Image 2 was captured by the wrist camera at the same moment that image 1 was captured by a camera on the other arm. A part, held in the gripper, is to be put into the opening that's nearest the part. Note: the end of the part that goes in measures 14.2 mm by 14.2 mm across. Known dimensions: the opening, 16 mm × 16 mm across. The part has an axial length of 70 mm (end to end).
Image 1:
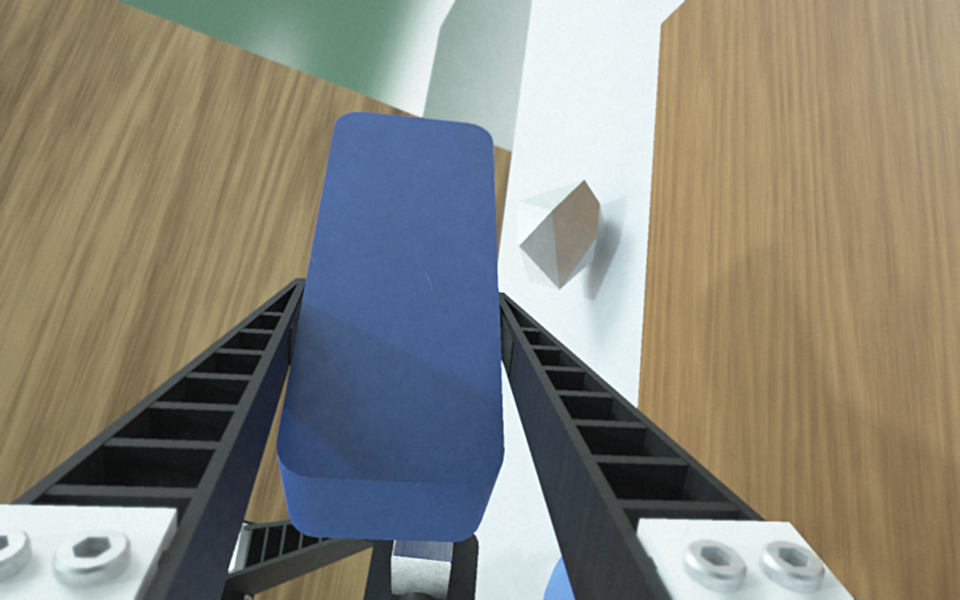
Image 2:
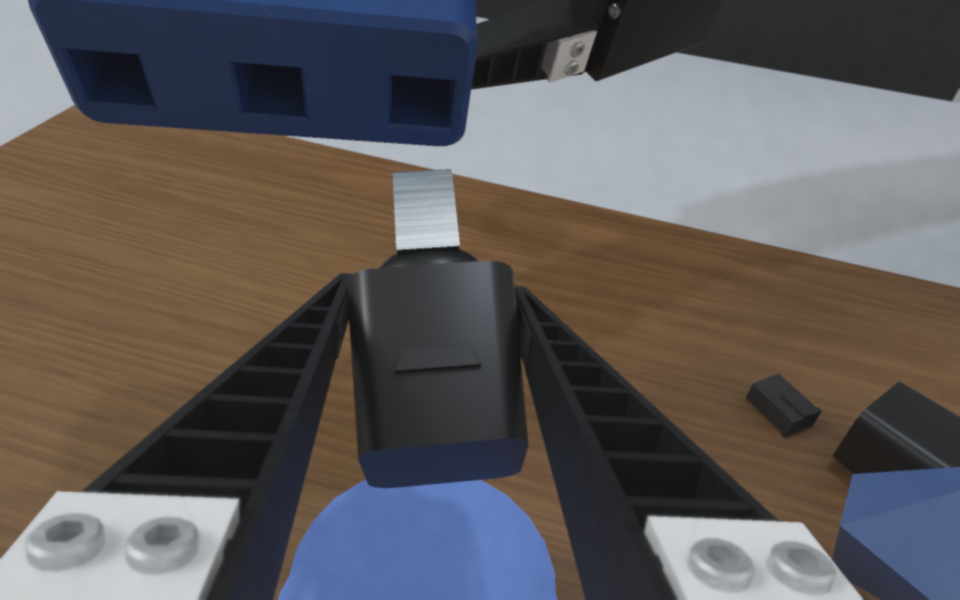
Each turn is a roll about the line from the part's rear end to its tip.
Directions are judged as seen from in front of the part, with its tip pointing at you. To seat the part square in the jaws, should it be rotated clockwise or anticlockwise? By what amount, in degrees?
5 deg anticlockwise
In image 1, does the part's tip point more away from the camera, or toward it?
Toward
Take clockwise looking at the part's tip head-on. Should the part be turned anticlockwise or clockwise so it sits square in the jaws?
Anticlockwise
